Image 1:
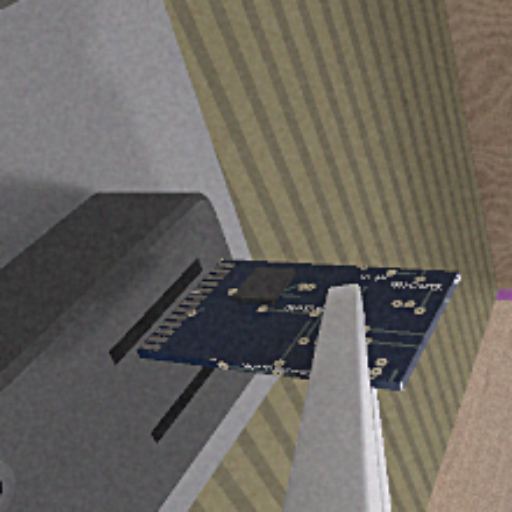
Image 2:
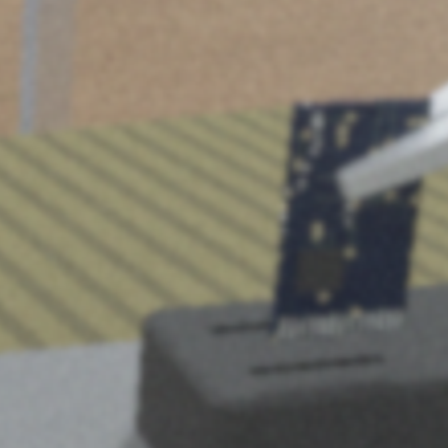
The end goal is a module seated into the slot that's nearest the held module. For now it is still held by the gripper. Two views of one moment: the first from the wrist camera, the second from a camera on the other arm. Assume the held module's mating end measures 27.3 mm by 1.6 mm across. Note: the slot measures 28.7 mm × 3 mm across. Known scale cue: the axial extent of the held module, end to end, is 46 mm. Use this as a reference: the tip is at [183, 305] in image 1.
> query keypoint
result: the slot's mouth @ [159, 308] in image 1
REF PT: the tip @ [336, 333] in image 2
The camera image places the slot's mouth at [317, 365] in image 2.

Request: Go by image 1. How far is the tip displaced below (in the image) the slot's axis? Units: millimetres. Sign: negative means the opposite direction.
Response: -1

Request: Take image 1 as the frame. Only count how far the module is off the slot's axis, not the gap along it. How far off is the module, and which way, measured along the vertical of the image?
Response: 1 mm toward the top

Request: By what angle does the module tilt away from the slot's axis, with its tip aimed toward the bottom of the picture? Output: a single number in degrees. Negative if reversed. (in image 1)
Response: 0

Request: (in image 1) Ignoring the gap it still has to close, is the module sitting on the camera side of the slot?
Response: Yes

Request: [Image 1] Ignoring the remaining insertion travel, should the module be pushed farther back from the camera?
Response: Yes.

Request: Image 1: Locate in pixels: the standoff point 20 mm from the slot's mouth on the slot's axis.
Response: [252, 316]

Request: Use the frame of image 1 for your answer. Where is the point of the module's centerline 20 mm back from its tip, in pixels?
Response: [282, 313]

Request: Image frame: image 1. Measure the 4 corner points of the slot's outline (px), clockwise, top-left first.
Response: [197, 257], [202, 270], [115, 365], [108, 352]

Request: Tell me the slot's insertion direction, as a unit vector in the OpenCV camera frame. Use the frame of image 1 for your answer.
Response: [-0.90, -0.09, 0.43]

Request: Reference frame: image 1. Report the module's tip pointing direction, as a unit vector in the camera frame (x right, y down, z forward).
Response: [-0.90, -0.09, 0.43]

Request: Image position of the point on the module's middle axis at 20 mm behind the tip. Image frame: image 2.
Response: [348, 234]

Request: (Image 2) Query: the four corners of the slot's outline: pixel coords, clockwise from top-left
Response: [245, 368], [380, 355], [388, 361], [252, 375]

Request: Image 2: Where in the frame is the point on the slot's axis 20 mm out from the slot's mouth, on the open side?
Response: [328, 268]

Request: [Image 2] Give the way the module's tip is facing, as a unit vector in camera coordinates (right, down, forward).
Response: [-0.04, 0.93, 0.36]

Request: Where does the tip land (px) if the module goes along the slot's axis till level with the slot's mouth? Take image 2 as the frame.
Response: [332, 370]

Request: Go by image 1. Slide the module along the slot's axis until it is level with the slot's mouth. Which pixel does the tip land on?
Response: [148, 302]

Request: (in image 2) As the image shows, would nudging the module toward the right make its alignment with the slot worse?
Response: Yes

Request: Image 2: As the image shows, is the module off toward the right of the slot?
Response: Yes

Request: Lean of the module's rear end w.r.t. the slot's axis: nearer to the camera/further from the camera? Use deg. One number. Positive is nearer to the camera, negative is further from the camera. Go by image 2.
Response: 0
